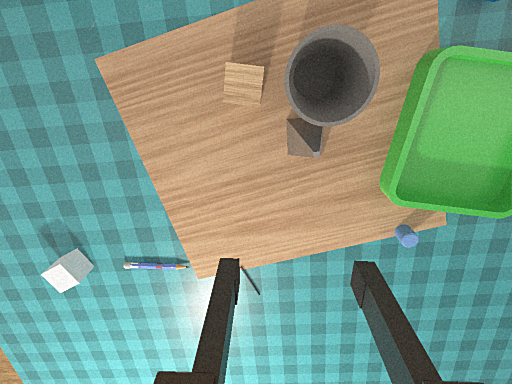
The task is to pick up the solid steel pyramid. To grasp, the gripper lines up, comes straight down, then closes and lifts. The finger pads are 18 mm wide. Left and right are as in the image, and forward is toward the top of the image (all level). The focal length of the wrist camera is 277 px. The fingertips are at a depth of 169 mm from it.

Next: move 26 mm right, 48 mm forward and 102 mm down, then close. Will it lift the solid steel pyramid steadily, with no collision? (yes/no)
no
